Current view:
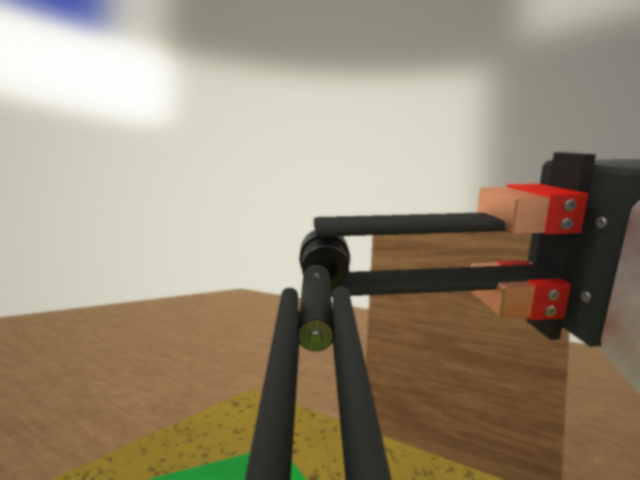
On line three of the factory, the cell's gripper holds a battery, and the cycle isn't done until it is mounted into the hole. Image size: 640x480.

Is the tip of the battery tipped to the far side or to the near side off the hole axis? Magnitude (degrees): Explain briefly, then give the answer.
Tip at (316, 277)
30 mm back along its center line: (315, 312)
If it were straight, that would be at (316, 313)
The difference has a component of 0.5 px to the near side
At about 2.88 px/mm, that's 0.5 / 2.88 = 0.2 mm
Its tail end leans asin(0.2 / 30) = 0° that way
=> 0 degrees
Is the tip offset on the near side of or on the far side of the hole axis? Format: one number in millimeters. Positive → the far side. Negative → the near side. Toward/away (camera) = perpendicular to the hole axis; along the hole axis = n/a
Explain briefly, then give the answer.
Tip at (316, 277), hole at (325, 268)
Gap along the axis ≈ 9.9 mm
Pushed straight in, it lands at (316, 268)
Its miss has a component of 0.8 px to the near side
Scale that way ≈ 2.24 px/mm
Offset = 0.8 / 2.24 = 0.4 mm
=> -0.4
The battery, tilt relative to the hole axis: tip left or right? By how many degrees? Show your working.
Tip at (316, 277)
30 mm back along its center line: (315, 312)
If it were straight, that would be at (316, 313)
The difference has a component of 0.8 px left
At about 3.18 px/mm, that's 0.8 / 3.18 = 0.3 mm
Its tail end leans asin(0.3 / 30) = 1° that way, so its tip points right
=> Right, 1 degree
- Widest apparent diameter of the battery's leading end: 26 px
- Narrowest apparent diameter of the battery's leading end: 24 px
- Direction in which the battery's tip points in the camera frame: [-0.01, -0.27, 0.96]
